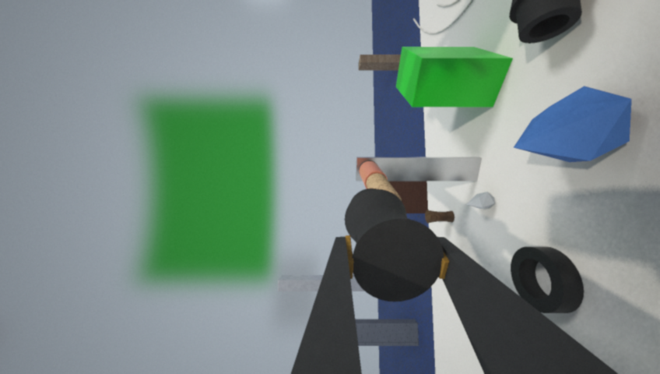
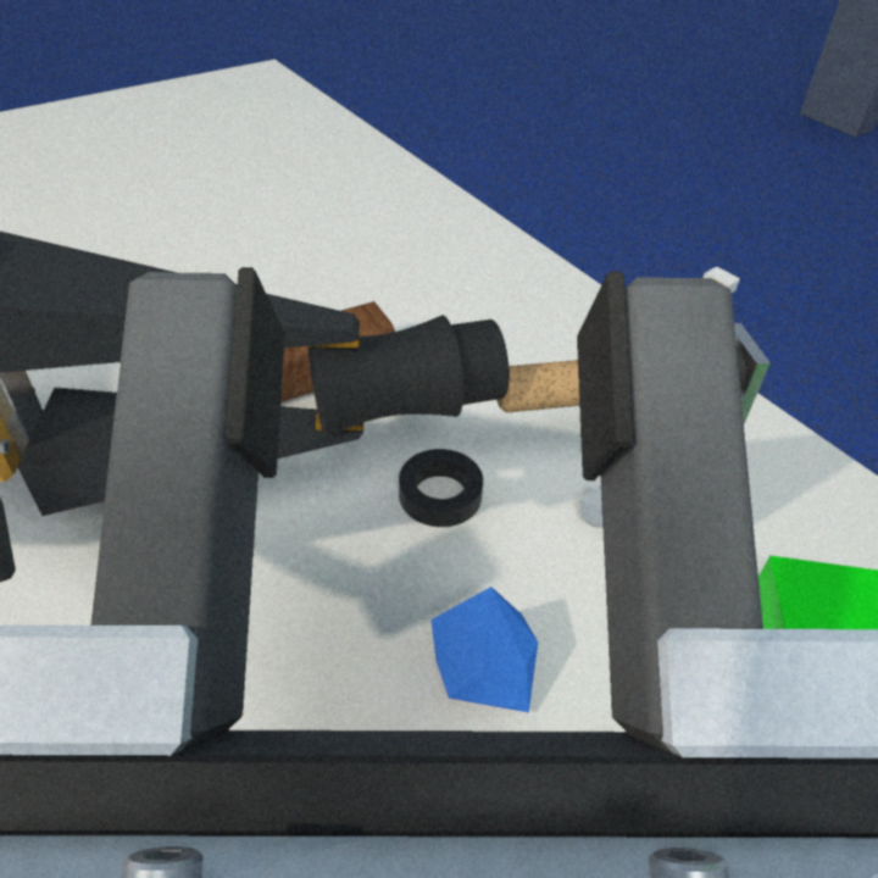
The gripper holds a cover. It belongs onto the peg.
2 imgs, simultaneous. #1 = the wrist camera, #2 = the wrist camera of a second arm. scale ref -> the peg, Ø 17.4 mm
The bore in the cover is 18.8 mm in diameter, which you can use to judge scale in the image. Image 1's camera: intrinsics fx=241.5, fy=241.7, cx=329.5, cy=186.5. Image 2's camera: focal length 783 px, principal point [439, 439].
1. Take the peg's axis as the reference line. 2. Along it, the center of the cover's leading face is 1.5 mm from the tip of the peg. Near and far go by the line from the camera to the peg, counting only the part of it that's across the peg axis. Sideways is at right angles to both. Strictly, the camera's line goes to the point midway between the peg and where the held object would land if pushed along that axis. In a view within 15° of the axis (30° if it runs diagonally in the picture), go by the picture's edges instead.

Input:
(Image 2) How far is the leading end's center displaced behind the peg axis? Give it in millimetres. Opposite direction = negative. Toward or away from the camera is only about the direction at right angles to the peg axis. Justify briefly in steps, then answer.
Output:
Image 2: leading end at [496, 359], peg at [498, 390]
Image 1: leading end at [370, 209], peg at [389, 205]
Let g be the gap along the axis, d the offset away from image 2's camera, and s the offset downward in image 2
s ≈ -11.3 mm
In image 2 it looks 0.0 mm out along the axis: 0.97 g + 0.22 d = 0.0
In image 1 it looks -3.6 mm out along the axis: 0.45 g + 0.89 d - 0.13 s = -3.6
Solving: g = 1.5 mm, d = -6.4 mm
So: -6.4
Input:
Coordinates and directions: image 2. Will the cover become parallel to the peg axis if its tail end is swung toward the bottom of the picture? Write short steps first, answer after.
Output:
Leading end at [496, 359]
50 mm back along its center line: [359, 379]
If it were straight, that would be at [357, 370]
The difference has a component of 8.9 px toward the bottom of the picture
At about 2.88 px/mm, that's 8.9 / 2.88 = 3.1 mm
Its tail end leans asin(3.1 / 50) = 4° that way, so its leading end points toward the top of the picture
So: no
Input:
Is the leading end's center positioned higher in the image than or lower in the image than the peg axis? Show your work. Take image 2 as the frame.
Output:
Leading end at [496, 359], peg at [498, 390]
Gap along the axis ≈ 1.5 mm
Pushed straight on, it lands at [500, 358]
Its miss has a component of 31.1 px toward the top of the picture
Scale that way ≈ 2.75 px/mm
Offset = 31.1 / 2.75 = 11.3 mm
So: higher
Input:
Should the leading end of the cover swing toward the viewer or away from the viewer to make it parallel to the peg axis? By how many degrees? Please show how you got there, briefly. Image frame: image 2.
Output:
If it were straight, the cover would be seen about 77° from end-on
It's seen about 73° from end-on
Its tail end leans 77 - 73 = 4° toward the viewer, so its leading end points away from the viewer
So: 4 degrees toward
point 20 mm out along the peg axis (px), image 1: [397, 218]
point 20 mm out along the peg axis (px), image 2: [445, 395]
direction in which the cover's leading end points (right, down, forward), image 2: [0.96, -0.16, 0.21]
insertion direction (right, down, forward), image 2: [0.99, -0.10, 0.14]
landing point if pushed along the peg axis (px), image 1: [370, 208]
